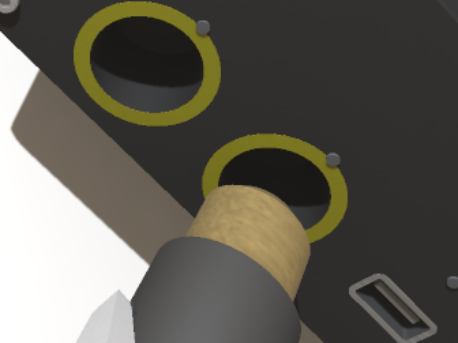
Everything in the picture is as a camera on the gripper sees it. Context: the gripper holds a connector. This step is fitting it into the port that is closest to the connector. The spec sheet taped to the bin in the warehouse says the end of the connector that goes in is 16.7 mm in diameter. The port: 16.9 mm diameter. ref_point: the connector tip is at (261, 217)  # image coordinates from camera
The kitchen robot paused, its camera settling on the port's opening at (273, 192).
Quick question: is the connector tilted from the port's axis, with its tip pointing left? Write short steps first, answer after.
Tip at (261, 217)
10 mm back along its center line: (235, 273)
If it were straight, that would be at (256, 276)
The difference has a component of 20.7 px left
At about 7.35 px/mm, that's 20.7 / 7.35 = 2.8 mm
Its tail end leans asin(2.8 / 10) = 16° that way, so its tip points right
Final answer: No
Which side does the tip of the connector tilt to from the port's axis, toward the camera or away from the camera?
Toward
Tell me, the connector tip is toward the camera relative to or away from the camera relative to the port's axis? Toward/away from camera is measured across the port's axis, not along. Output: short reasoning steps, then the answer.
Tip at (261, 217), port at (273, 192)
Gap along the axis ≈ 2.8 mm
Pushed straight in, it lands at (262, 202)
Its miss has a component of 11.7 px away from the camera
Scale that way ≈ 5.1 px/mm
Offset = 11.7 / 5.1 = 2.3 mm
Final answer: Away
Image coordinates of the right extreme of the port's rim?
(330, 199)
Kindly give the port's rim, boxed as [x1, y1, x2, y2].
[218, 147, 331, 234]
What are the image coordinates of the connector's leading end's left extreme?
(224, 202)
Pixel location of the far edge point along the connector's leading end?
(259, 244)
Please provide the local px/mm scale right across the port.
6.7
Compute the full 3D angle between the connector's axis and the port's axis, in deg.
17 degrees
